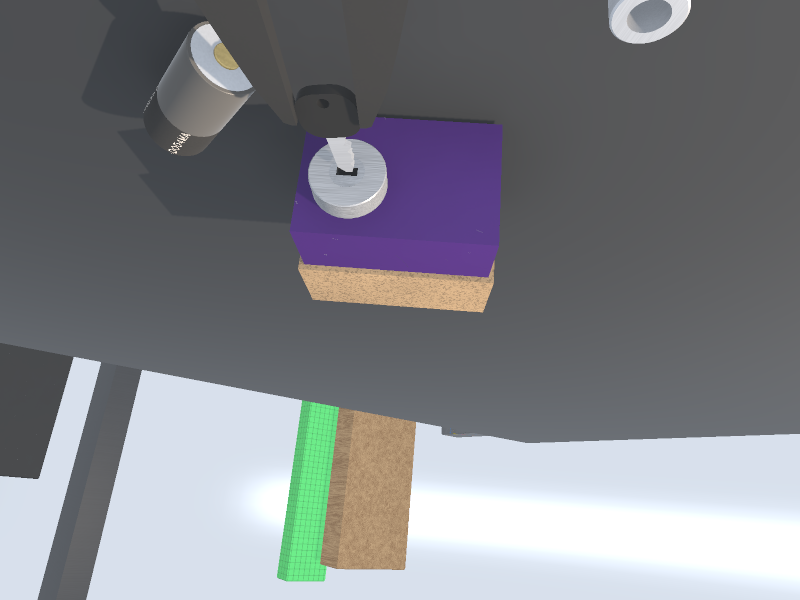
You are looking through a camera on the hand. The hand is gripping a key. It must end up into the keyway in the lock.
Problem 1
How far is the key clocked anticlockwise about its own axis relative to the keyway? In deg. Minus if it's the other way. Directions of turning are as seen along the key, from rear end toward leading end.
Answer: 1
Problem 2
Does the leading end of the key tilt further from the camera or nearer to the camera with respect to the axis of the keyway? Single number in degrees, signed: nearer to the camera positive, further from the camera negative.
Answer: 5
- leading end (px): (349, 168)
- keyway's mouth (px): (347, 171)
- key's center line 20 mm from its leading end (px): (336, 131)
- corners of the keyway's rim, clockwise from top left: (337, 166), (358, 168), (357, 176), (335, 174)
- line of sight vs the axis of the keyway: 33°
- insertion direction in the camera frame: [0.02, 0.34, 0.94]
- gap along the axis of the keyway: 2.0 mm
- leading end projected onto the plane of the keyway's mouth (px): (350, 171)
